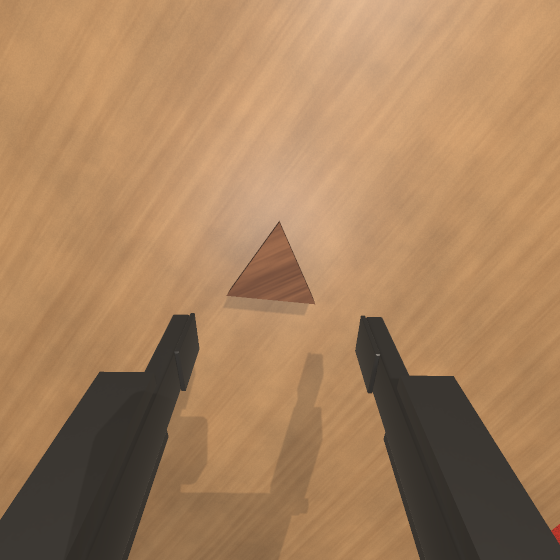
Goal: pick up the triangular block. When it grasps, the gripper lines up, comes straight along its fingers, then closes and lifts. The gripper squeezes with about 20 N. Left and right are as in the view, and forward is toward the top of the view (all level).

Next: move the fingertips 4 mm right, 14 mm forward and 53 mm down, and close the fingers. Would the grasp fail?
No

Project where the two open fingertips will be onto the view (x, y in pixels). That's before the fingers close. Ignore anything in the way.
[223, 277] and [345, 279]

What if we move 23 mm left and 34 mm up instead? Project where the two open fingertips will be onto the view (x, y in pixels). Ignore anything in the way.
[113, 366] and [317, 369]

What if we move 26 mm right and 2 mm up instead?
[251, 332] and [413, 335]
